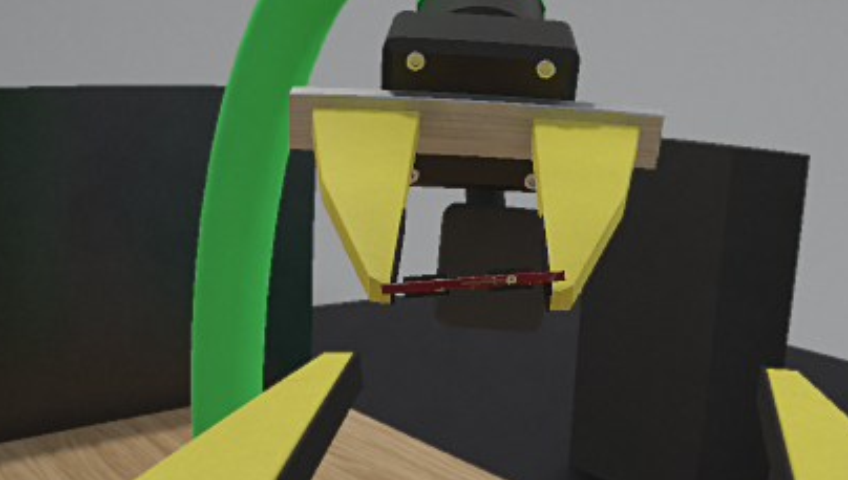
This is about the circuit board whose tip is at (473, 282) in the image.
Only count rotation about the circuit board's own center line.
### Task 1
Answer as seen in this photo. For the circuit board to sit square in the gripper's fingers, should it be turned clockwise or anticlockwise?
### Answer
clockwise

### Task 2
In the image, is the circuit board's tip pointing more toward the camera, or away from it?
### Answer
toward

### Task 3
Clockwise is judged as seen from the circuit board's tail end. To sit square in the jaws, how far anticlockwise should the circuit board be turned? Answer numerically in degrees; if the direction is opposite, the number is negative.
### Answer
7

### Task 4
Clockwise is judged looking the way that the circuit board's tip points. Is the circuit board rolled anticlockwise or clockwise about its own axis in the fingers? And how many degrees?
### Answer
7° clockwise
